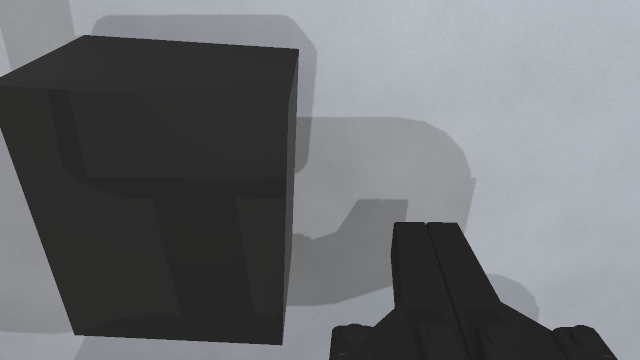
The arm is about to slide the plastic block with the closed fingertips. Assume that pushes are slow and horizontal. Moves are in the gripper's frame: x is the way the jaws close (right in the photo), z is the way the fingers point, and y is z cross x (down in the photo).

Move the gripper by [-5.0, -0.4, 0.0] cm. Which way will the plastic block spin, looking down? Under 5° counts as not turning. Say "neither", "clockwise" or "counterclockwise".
neither

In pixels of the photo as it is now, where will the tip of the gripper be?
[228, 227]

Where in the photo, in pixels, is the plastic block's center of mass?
[185, 193]

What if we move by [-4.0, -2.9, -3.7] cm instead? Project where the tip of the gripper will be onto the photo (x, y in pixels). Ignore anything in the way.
[228, 246]

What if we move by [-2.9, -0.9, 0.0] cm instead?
[308, 209]

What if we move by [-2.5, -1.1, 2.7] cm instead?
[327, 153]

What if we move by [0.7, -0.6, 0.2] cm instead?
[453, 218]

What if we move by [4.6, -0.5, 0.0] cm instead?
[607, 225]

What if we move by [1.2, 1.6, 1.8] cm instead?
[444, 241]
